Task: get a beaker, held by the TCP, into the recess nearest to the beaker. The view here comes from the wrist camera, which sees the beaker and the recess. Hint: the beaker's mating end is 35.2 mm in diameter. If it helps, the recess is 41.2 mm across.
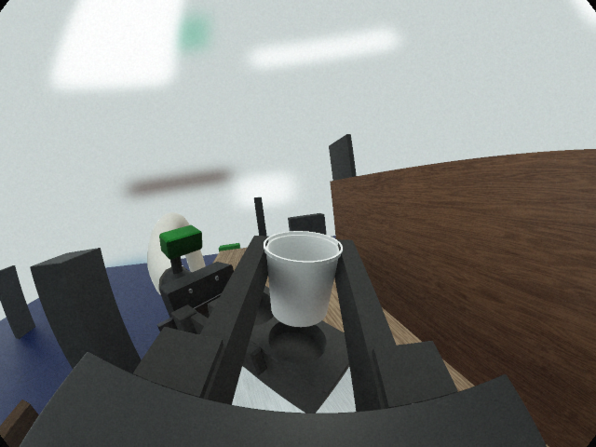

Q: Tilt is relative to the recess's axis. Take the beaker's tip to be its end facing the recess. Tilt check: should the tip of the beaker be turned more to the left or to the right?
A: left

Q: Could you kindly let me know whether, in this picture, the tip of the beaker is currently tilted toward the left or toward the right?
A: The tip is tilted toward the right.

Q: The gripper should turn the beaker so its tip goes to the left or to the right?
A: So the tip goes to the left.

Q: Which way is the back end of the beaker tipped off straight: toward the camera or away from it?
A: The back end is tipped away from the camera.

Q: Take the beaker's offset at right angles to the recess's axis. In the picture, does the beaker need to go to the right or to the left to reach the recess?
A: It needs to go to the right.

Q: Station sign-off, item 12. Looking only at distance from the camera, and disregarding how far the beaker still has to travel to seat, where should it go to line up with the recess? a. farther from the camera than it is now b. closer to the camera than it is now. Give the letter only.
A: b

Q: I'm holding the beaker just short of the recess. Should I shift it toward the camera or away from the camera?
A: I should shift it toward the camera.

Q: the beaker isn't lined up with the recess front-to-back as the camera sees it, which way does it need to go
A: forward, toward the camera
